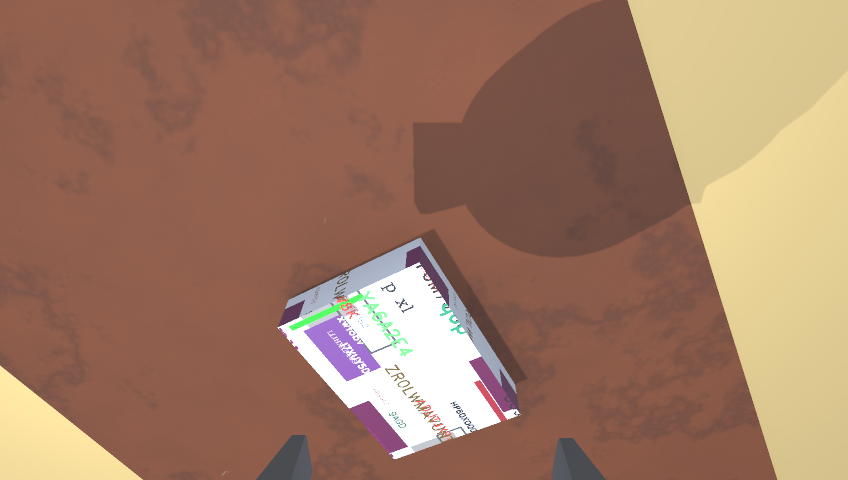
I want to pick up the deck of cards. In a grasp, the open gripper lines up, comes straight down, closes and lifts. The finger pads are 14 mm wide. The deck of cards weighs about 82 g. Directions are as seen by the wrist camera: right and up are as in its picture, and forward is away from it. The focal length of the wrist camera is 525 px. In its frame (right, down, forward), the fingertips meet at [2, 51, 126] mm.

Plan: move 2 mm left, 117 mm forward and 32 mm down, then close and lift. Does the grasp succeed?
No.

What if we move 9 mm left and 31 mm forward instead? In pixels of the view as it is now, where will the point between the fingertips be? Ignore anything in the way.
[401, 411]

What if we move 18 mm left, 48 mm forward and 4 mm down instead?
[375, 407]
